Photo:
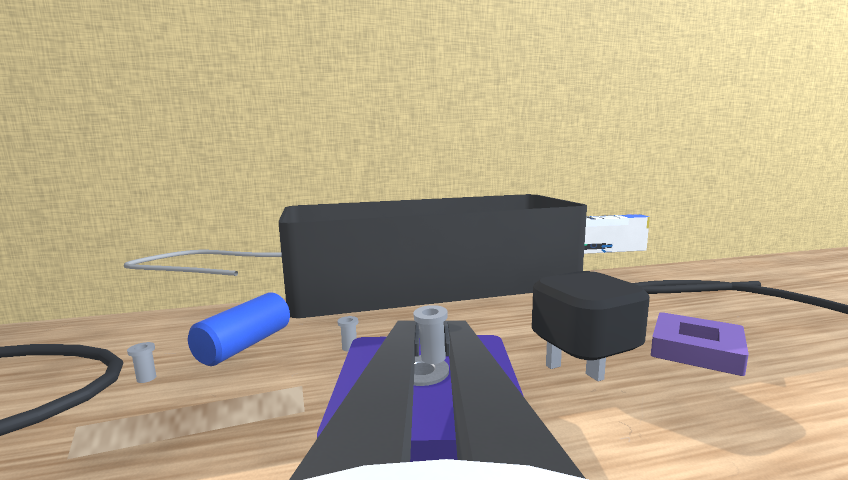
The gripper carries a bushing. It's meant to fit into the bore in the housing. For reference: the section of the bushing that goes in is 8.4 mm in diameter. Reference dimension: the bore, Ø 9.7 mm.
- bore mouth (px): [421, 368]
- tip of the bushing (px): [433, 357]
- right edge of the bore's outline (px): [434, 367]
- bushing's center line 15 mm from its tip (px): [430, 317]
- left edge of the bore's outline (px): [408, 368]
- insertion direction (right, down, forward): [0.02, 0.97, 0.22]
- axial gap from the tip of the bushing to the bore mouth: 10.6 mm
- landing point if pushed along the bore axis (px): [433, 385]
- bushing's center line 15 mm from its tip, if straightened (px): [432, 316]
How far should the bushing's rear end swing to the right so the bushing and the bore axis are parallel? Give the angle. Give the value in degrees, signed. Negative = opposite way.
3
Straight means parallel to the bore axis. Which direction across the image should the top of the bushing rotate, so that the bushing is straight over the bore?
Right
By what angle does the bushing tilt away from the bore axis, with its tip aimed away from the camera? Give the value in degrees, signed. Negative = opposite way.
2
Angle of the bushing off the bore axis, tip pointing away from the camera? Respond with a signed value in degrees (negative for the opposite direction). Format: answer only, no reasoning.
2
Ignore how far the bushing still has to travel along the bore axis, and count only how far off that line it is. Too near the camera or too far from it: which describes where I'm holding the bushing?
Too near the camera.
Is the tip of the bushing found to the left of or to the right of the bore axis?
right
